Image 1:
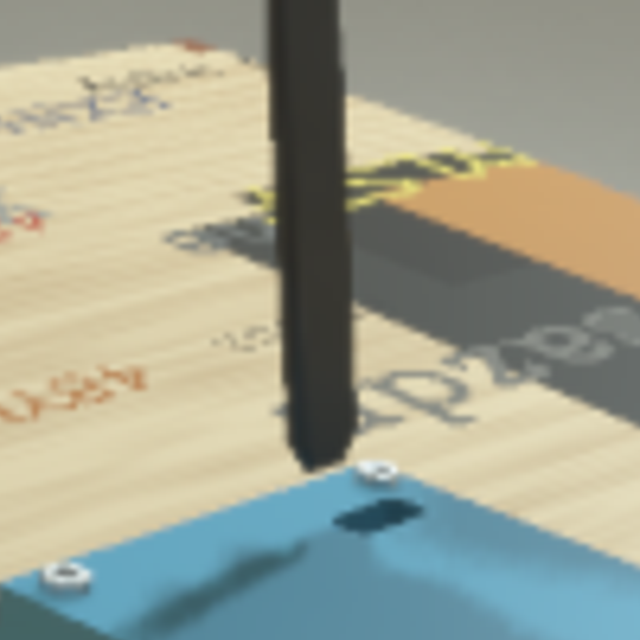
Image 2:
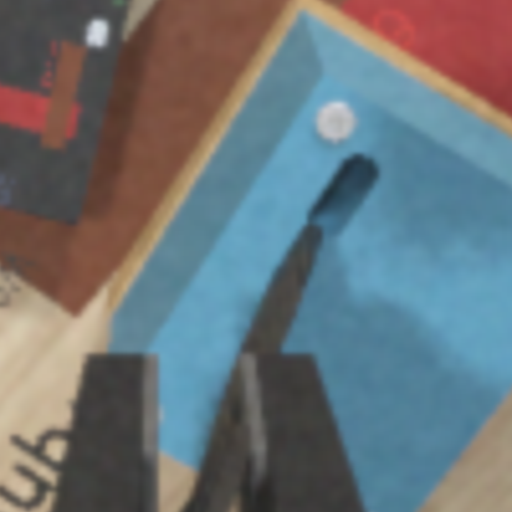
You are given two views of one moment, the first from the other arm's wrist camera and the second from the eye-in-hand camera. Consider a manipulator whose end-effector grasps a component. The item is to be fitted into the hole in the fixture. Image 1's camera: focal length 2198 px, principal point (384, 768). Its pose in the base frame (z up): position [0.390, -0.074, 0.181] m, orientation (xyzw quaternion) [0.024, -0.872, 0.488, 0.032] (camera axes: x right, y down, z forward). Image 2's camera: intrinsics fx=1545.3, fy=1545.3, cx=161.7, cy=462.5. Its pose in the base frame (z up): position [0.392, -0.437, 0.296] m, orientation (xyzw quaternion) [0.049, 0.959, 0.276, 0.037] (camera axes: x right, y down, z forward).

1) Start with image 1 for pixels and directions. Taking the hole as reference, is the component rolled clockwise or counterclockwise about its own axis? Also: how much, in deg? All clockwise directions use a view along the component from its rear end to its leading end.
1° counterclockwise
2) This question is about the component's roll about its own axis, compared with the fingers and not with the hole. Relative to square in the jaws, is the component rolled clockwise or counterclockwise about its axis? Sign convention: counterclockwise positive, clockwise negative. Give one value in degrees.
-30
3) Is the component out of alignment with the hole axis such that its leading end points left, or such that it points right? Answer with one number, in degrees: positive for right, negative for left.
10
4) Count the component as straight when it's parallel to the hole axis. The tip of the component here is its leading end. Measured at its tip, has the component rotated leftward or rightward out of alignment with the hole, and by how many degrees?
Rightward, 10°
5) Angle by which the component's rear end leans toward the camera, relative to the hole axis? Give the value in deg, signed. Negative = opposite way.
-7
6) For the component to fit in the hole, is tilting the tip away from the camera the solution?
Yes
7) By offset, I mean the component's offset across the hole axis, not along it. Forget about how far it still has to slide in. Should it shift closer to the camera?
No
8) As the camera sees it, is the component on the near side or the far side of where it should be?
the near side
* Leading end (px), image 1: (324, 466)
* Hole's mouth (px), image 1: (379, 515)
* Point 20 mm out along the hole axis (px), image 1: (399, 369)
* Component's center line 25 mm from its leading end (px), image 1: (314, 266)
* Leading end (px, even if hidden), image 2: (299, 252)
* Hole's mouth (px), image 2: (342, 197)
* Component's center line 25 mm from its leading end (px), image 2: (282, 294)
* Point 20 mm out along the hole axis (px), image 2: (355, 239)
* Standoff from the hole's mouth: 8 mm
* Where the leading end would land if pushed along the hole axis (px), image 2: (295, 235)
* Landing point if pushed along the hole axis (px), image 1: (316, 524)
